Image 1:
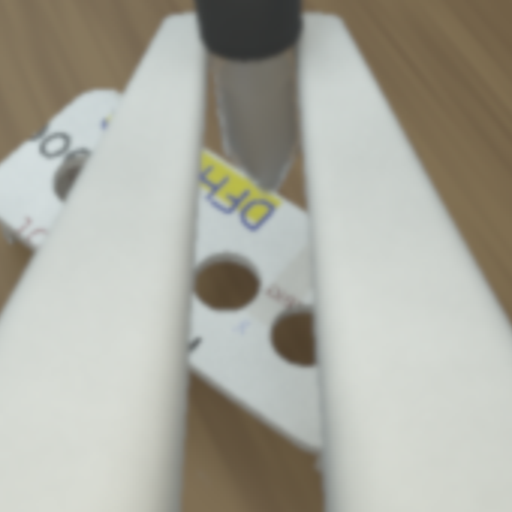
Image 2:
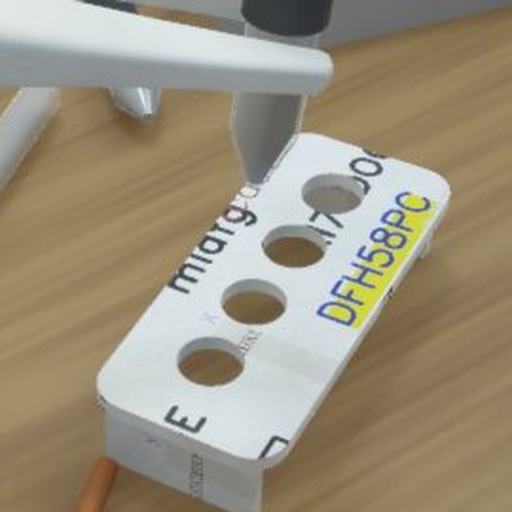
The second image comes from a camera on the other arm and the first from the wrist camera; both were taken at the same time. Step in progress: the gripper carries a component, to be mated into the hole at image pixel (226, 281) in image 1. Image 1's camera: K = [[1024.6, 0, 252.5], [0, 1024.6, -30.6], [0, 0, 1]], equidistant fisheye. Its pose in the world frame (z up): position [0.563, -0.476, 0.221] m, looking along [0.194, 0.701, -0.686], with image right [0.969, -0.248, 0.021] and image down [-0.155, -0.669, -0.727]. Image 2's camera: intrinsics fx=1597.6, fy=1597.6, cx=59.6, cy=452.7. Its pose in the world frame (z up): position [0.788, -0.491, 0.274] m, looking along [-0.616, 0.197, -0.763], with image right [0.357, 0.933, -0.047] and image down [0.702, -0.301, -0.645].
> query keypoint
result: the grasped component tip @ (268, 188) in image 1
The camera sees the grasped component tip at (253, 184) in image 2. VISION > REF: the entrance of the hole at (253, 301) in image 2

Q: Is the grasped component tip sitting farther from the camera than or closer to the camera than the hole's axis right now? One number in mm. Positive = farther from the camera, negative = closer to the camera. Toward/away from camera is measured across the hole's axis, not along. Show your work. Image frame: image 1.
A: Image 1: lower end at (268, 188), hole at (226, 281)
Image 2: lower end at (253, 184), hole at (253, 301)
Let g be the gap along the axis, d the offset away from image 1's camera, and s the offset to the right in image 1
s ≈ 6.7 mm
In image 1 it looks 14.9 mm out along the axis: 0.49 g + 0.87 d - 0.03 s = 14.9
In image 2 it looks 20.7 mm out along the axis: 0.72 g + 0.15 d - 0.68 s = 20.7
Solving: g = 35.6 mm, d = -2.7 mm
So: -2.7
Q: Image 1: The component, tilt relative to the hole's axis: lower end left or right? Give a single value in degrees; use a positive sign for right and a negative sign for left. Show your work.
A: Lower end at (268, 188)
30 mm back along its center line: (252, 44)
If it were straight, that would be at (275, 64)
The difference has a component of 23.2 px left
At about 7.24 px/mm, that's 23.2 / 7.24 = 3.2 mm
Its top leans asin(3.2 / 30) = 6° that way, so its lower end points right
So: +6
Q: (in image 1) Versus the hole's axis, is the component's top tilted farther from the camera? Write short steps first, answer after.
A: Lower end at (268, 188)
30 mm back along its center line: (252, 44)
If it were straight, that would be at (275, 64)
The difference has a component of 20.9 px farther from the camera
At about 5.38 px/mm, that's 20.9 / 5.38 = 3.9 mm
Its top leans asin(3.9 / 30) = 7° that way, so its lower end points closer to the camera
So: Yes
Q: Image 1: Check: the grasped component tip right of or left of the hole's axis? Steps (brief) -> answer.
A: Lower end at (268, 188), hole at (226, 281)
Gap along the axis ≈ 36.0 mm
Pushed straight in, it lands at (262, 295)
Its miss has a component of 36.0 px right
Scale that way ≈ 5.33 px/mm
Offset = 36.0 / 5.33 = 6.8 mm
So: Right
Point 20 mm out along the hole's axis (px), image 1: (226, 225)
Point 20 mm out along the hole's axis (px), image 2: (258, 225)
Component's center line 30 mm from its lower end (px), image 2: (281, 32)
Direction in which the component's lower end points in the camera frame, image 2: [-0.07, 0.73, 0.68]
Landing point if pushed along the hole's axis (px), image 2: (245, 327)
